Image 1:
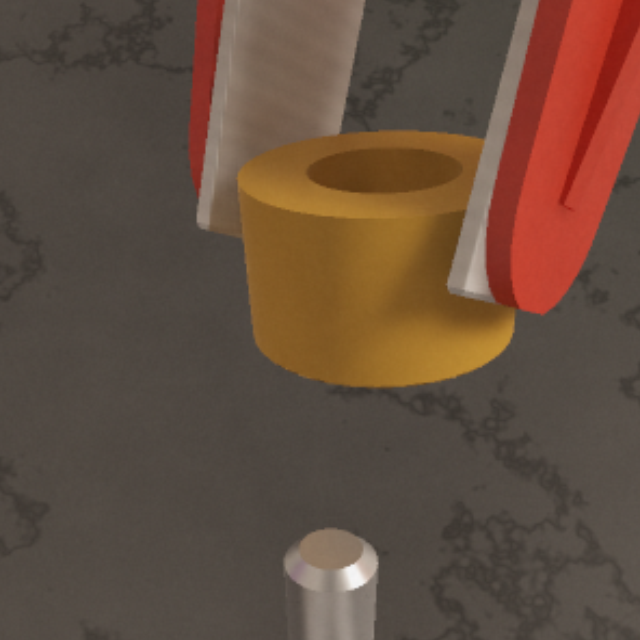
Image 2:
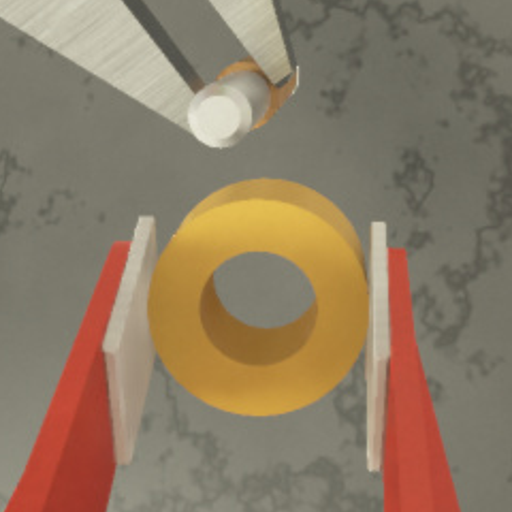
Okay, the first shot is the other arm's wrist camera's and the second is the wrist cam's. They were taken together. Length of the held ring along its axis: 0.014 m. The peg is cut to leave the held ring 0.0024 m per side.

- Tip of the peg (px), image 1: (331, 548)
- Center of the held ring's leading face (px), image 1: (382, 327)
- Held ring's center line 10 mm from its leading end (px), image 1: (383, 220)
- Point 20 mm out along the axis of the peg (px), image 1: (331, 347)
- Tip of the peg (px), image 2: (218, 117)
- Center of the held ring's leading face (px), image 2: (266, 276)
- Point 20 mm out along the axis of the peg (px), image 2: (193, 137)
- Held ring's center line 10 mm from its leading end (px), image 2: (261, 298)
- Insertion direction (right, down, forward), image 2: [0.03, -0.11, 0.99]
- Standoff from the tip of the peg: 12 mm
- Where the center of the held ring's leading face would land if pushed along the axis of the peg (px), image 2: (276, 253)
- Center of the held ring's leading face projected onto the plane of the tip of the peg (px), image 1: (376, 432)
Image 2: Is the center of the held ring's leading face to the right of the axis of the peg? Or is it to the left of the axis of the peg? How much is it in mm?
8 mm right
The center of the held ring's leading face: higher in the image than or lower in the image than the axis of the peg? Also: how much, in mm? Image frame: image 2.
19 mm lower
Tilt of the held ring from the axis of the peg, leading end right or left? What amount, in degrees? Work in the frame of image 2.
2.4 degrees left
